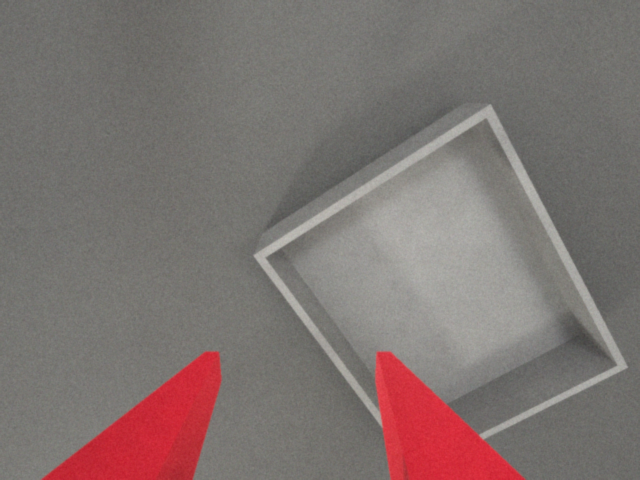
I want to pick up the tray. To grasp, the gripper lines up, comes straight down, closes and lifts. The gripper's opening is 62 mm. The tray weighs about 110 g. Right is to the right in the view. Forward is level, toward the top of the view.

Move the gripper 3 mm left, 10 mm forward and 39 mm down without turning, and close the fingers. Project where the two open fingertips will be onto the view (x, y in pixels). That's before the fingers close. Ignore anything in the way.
(231, 299) and (362, 299)

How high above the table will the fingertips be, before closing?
39 mm

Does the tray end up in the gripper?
No.
